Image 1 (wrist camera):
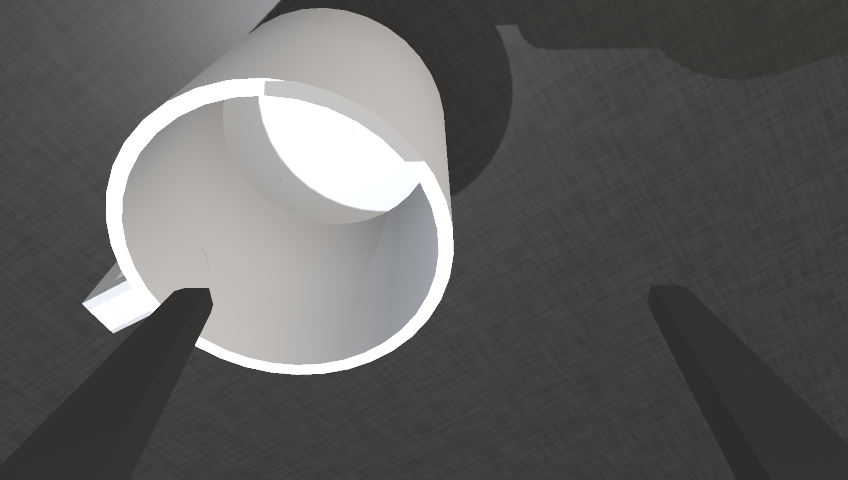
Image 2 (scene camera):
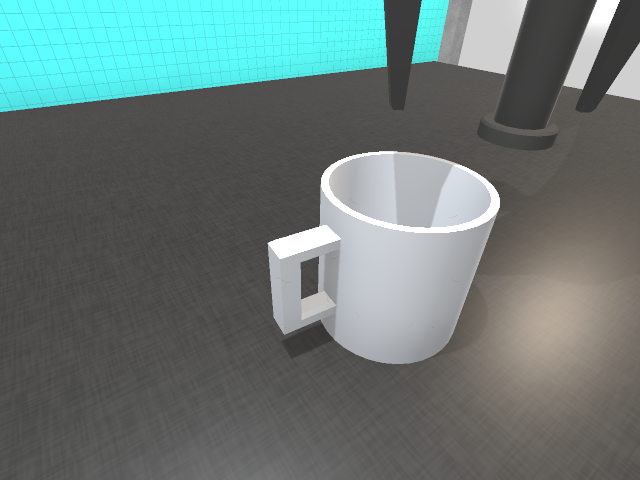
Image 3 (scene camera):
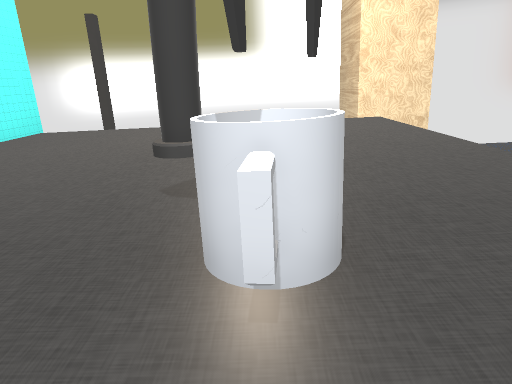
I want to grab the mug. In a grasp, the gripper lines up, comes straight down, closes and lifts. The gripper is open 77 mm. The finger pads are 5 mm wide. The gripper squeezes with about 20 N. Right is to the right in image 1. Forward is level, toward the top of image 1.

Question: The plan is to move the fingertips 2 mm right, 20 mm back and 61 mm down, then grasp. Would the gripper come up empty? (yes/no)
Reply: no
